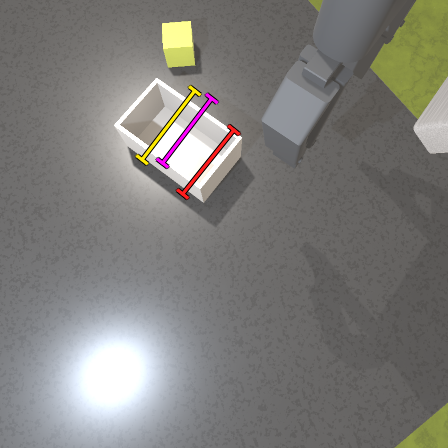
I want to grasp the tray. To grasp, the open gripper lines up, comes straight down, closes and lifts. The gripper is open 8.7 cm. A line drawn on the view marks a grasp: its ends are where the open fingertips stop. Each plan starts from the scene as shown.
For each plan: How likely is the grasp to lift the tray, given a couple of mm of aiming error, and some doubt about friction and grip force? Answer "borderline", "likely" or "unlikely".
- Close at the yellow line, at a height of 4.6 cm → unlikely
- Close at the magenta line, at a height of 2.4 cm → unlikely
